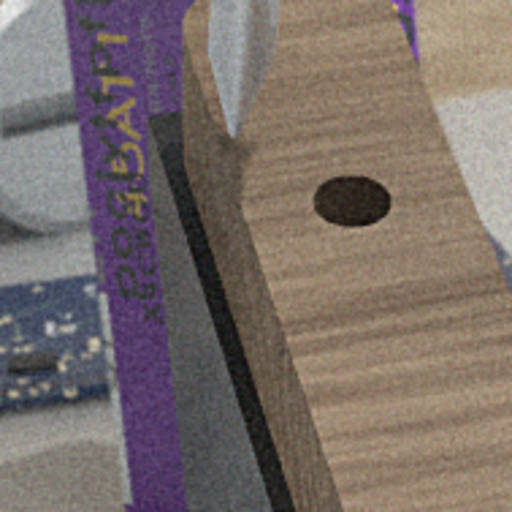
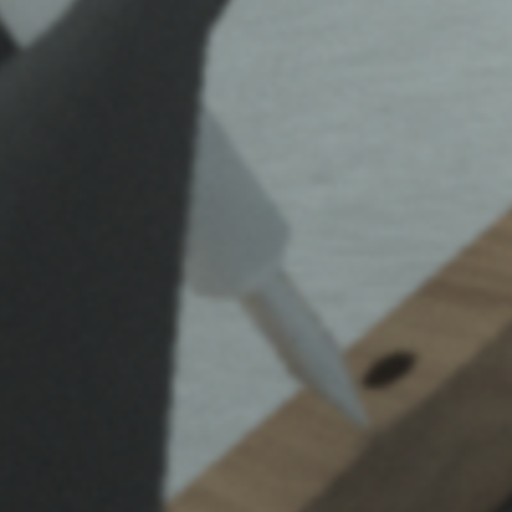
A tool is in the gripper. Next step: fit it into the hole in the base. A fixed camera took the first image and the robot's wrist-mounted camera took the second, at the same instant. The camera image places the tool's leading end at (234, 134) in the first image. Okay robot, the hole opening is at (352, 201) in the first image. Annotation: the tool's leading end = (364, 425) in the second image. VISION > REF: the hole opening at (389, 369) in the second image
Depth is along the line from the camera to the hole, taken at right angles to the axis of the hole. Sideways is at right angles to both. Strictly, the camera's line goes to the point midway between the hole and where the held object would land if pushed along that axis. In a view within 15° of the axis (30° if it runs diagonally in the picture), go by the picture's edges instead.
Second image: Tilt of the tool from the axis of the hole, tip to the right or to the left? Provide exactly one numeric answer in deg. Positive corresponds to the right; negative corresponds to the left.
5

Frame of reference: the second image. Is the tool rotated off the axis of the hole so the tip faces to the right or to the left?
right

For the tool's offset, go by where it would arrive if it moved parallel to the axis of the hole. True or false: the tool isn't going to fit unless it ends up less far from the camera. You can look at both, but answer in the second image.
False

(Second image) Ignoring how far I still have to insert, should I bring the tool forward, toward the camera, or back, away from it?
I should bring it back.
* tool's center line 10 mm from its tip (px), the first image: (243, 30)
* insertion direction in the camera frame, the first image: [0.06, 0.65, 0.76]
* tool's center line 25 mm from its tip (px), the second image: (212, 218)
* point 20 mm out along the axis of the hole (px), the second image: (291, 206)
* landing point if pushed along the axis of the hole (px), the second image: (372, 437)
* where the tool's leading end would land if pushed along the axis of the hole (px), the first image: (234, 149)

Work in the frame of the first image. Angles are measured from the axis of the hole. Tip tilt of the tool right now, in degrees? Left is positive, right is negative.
+3°

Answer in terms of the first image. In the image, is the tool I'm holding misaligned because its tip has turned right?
No
